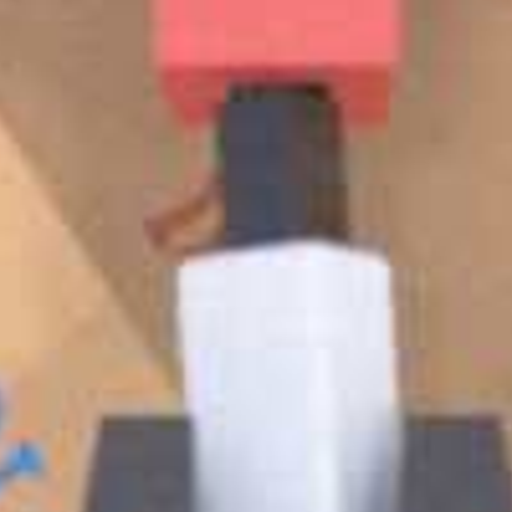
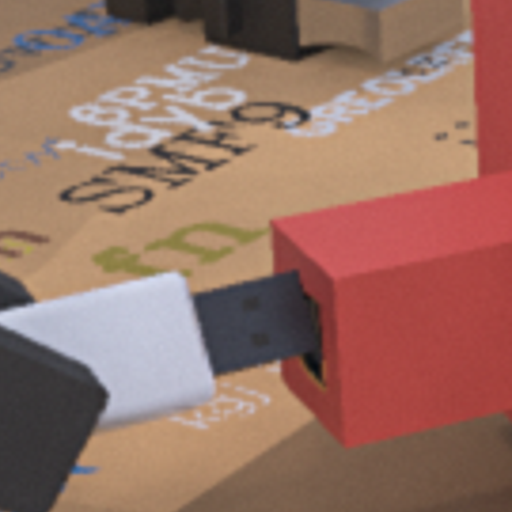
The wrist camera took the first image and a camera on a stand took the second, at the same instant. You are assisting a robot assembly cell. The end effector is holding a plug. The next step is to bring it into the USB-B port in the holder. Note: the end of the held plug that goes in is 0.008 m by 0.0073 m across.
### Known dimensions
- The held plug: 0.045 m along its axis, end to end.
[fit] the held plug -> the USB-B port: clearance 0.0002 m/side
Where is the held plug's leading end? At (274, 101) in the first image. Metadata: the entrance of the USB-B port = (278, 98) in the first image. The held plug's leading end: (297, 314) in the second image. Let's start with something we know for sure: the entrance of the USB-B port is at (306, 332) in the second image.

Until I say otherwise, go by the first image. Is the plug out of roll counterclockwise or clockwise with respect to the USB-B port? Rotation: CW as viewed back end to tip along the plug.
Counterclockwise
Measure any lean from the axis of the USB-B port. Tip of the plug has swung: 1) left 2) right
1
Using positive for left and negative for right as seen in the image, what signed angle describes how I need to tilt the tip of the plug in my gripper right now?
-4°
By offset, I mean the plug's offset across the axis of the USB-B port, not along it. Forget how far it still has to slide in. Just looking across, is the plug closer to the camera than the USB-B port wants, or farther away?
closer
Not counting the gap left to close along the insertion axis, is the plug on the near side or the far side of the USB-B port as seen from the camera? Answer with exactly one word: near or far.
near
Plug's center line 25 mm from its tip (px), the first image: (294, 434)
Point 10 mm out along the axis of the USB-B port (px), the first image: (278, 229)
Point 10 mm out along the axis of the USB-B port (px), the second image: (210, 353)
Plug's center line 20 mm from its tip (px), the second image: (104, 361)
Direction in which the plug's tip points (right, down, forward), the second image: [0.89, -0.22, 0.41]
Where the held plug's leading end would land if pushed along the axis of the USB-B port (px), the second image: (304, 312)
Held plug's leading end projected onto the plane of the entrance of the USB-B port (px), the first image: (274, 91)
